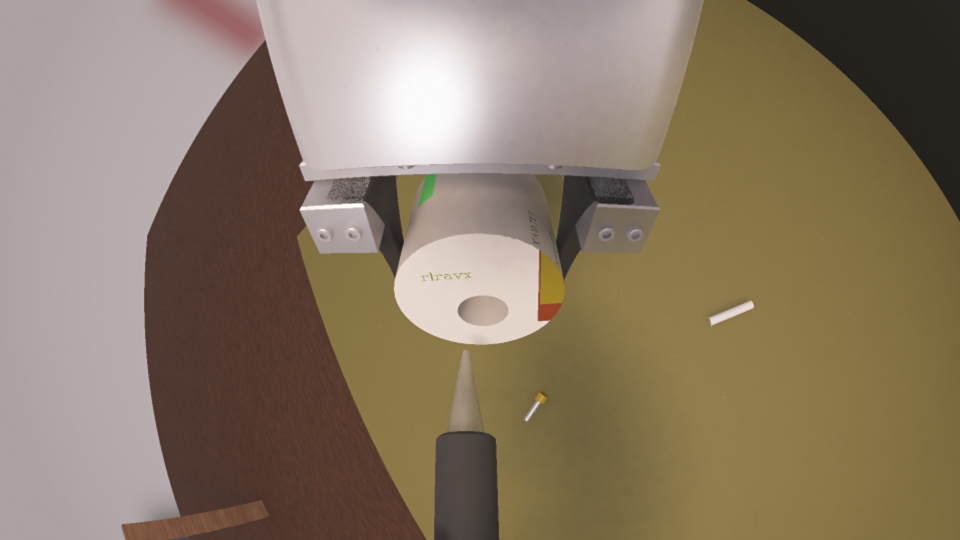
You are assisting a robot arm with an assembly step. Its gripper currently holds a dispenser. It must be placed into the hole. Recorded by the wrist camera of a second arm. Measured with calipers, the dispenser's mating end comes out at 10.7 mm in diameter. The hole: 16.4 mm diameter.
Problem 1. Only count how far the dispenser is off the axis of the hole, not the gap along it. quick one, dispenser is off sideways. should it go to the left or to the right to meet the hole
to the right
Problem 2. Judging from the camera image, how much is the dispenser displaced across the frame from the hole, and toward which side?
5.1 mm toward the left
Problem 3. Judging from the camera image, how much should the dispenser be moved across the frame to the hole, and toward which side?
5.1 mm toward the right
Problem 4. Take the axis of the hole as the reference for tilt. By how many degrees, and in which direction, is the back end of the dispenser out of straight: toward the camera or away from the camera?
4°, away from the camera
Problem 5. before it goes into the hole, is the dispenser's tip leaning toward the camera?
yes
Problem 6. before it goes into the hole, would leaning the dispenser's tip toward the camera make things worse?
yes
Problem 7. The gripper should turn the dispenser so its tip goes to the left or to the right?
So the tip goes to the right.
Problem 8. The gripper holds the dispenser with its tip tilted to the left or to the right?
The tip is tilted to the left.
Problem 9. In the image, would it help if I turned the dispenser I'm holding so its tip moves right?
Yes
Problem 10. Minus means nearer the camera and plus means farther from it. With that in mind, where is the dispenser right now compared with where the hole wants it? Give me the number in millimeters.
+5.1 mm
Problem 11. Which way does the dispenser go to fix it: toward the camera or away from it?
Toward the camera, 5.1 mm.
